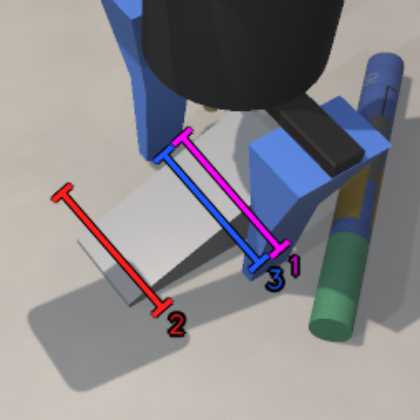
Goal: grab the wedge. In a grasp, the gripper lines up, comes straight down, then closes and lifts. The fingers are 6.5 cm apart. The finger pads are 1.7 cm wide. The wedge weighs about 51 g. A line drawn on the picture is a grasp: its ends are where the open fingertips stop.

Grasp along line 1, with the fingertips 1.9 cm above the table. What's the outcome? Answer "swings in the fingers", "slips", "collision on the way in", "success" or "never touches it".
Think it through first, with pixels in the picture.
Open fingertips: (182, 136) and (279, 249)
Way in: clear.
The fingers overlap it by 1.0 cm from their tips.
Width at the pads: 3.6 cm
Once gripped, the pads press on it head-on.
Weight: about 51 g
Center of mass: (210, 197), 0.5 cm horizontally from the middle of where it's gripped
The pads can hold that.
Answer: success
